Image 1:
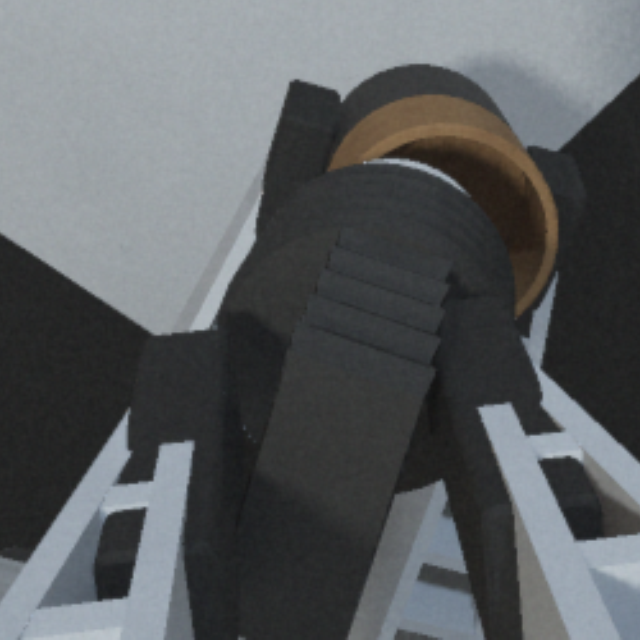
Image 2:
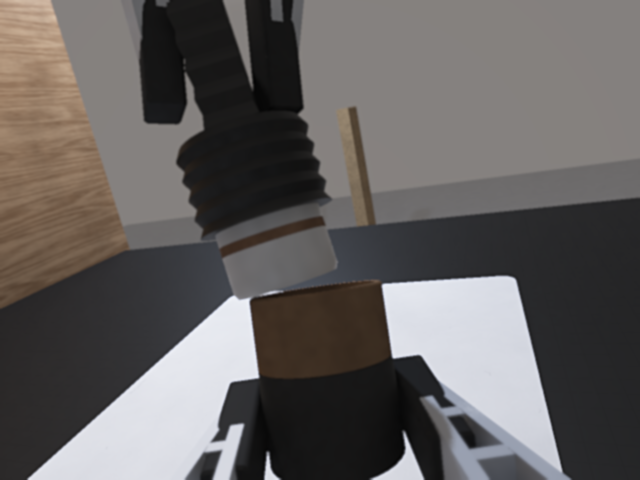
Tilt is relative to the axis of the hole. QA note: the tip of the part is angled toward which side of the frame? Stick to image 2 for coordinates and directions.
Right

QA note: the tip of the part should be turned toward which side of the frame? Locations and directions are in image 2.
Left

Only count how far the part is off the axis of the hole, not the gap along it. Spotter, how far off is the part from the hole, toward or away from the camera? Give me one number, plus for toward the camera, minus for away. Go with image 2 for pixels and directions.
+2.0 mm

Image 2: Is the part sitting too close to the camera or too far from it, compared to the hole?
Too close

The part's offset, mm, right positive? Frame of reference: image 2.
-5.8 mm

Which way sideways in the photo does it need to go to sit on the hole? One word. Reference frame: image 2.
right

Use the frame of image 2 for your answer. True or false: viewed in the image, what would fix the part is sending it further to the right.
True
